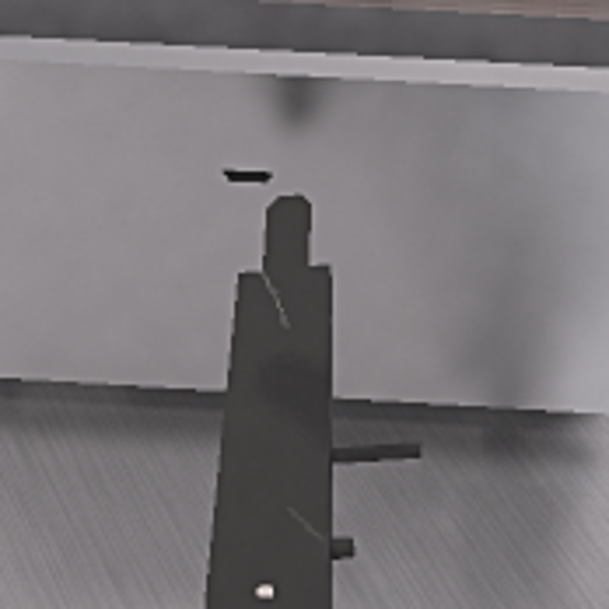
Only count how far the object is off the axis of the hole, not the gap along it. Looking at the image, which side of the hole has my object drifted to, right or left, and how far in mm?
Right, 5.5 mm

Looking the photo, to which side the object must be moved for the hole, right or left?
Left

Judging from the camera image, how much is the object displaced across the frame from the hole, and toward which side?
5.5 mm toward the right

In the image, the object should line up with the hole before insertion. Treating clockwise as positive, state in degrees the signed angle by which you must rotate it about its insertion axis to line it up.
+11°

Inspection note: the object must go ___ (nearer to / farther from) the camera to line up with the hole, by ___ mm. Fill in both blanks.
Farther from, 2.9 mm
